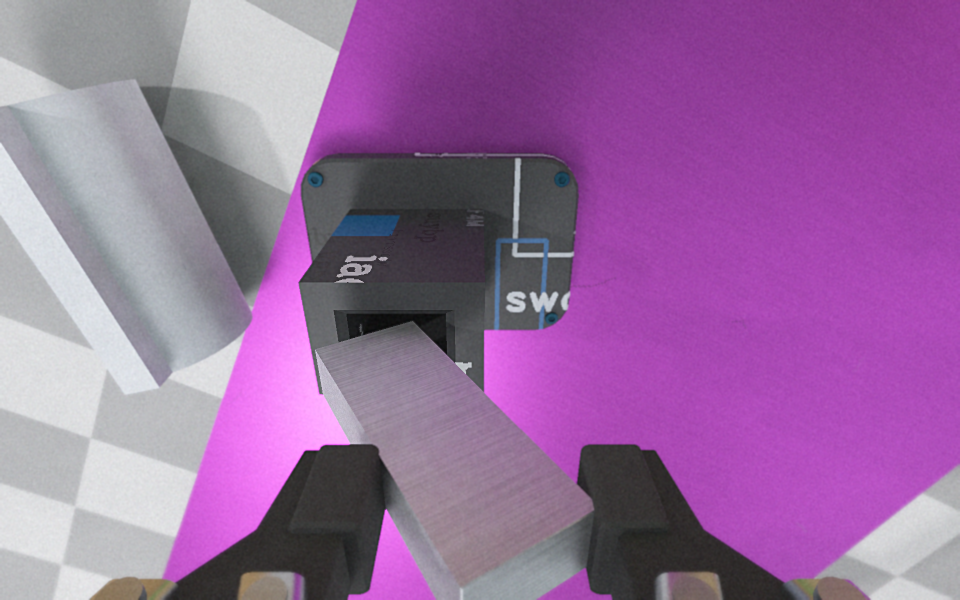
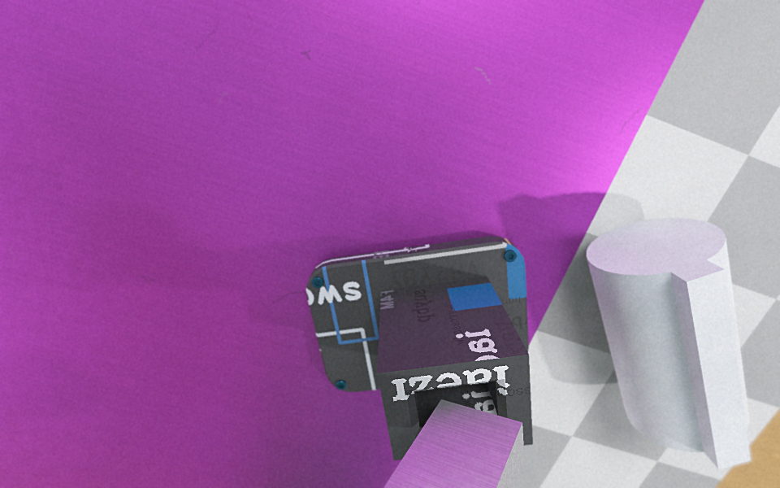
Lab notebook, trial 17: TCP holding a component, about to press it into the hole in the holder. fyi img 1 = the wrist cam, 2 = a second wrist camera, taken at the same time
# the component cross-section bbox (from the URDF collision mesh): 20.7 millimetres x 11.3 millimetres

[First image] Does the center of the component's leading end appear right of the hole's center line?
No
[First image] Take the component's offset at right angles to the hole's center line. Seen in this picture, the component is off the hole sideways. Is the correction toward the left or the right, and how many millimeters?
Toward the right, 4.8 mm
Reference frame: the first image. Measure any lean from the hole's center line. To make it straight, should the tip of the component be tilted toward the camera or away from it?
The tip should be tilted 11.5° toward the camera.
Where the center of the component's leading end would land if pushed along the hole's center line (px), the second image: (476, 409)
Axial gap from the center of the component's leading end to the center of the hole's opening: 0.66 cm
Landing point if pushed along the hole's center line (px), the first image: (374, 340)
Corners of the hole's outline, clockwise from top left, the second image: (414, 396), (497, 386), (500, 423), (420, 433)
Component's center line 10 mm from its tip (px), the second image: (466, 458)
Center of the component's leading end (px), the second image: (481, 427)
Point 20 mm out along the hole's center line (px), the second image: (471, 474)
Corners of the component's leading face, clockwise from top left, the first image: (314, 348), (412, 320), (415, 364), (323, 395)
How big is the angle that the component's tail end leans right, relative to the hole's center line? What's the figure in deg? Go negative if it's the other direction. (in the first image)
29.7
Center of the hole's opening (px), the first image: (396, 342)
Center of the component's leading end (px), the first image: (368, 357)
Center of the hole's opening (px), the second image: (457, 410)
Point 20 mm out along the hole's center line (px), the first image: (381, 400)
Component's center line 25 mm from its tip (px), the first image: (421, 427)
